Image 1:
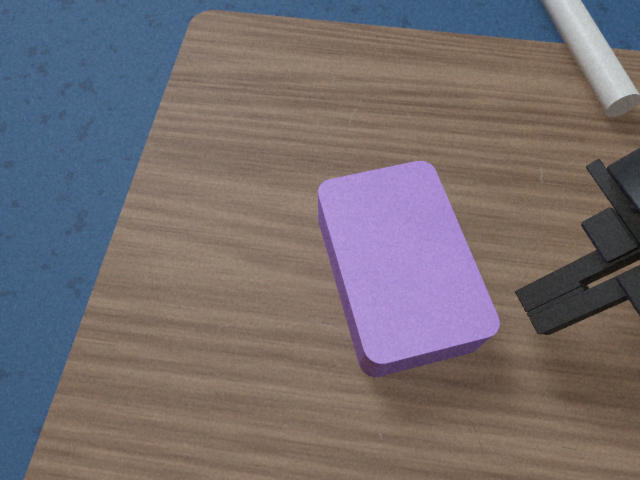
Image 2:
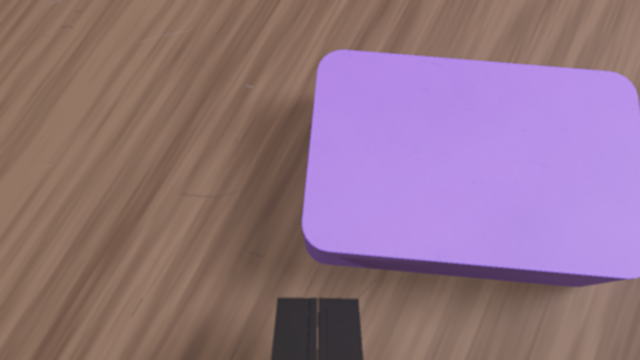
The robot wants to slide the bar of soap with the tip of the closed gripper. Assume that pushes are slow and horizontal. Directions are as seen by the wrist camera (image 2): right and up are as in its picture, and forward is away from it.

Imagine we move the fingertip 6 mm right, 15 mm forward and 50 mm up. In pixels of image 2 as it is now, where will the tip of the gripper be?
(338, 128)

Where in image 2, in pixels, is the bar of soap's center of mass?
(463, 171)

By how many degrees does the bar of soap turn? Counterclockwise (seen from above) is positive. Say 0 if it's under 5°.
-34

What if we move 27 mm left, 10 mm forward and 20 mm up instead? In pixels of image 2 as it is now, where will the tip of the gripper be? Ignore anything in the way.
(217, 238)

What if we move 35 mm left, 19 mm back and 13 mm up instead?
(153, 286)

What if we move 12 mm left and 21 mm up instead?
(272, 235)
